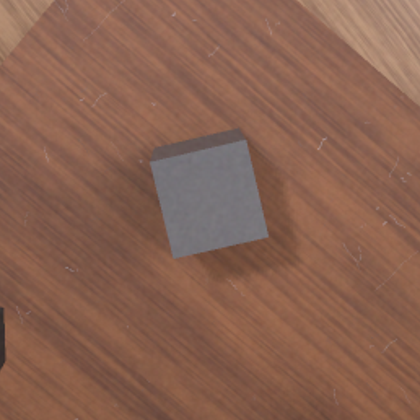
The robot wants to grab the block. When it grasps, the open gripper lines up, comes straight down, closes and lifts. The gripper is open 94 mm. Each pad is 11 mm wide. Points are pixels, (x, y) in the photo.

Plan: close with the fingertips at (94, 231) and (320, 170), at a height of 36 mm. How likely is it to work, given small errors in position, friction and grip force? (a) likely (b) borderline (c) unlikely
b
